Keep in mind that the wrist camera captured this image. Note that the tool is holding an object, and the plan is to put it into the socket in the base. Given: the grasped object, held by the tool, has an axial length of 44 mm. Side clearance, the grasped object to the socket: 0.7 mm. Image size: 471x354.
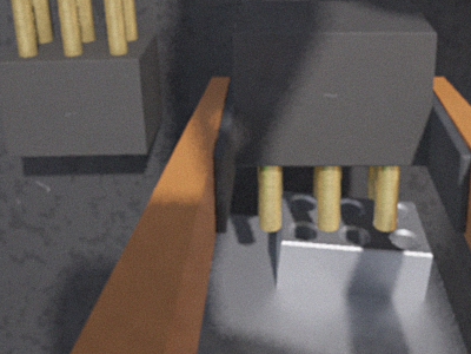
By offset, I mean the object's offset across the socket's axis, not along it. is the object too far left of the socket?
yes

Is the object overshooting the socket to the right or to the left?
left

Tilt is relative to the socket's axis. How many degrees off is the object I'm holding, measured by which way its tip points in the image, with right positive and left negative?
6°

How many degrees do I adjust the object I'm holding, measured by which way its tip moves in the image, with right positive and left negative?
-6°

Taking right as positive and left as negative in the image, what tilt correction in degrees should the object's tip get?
-6°

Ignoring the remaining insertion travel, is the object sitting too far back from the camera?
No.
